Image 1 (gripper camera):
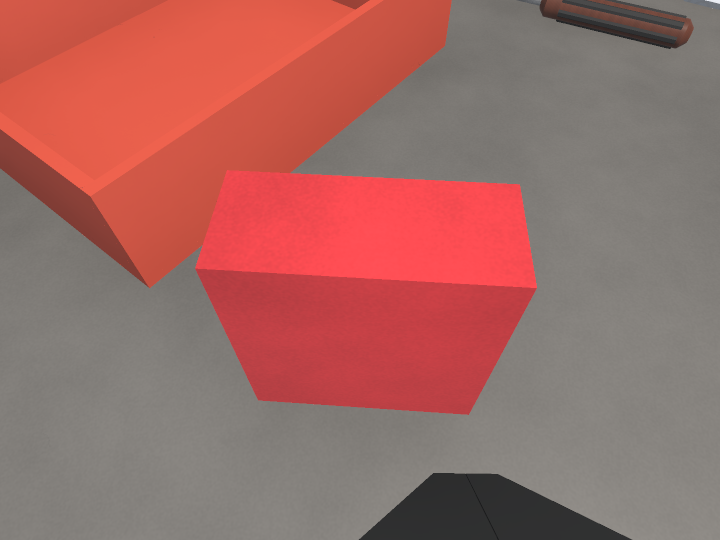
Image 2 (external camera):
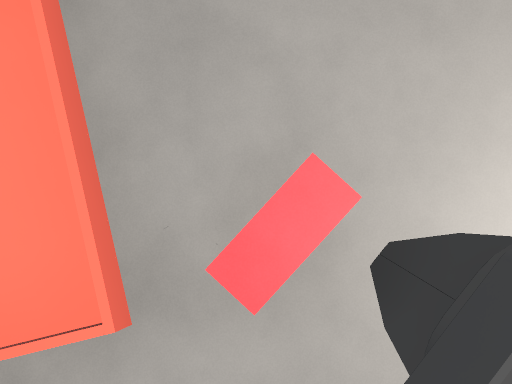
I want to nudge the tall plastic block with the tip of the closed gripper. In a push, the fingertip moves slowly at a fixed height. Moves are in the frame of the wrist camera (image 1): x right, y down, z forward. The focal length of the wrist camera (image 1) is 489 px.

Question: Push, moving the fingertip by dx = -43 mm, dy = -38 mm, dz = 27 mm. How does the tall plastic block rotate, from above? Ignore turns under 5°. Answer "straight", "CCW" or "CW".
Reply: CW
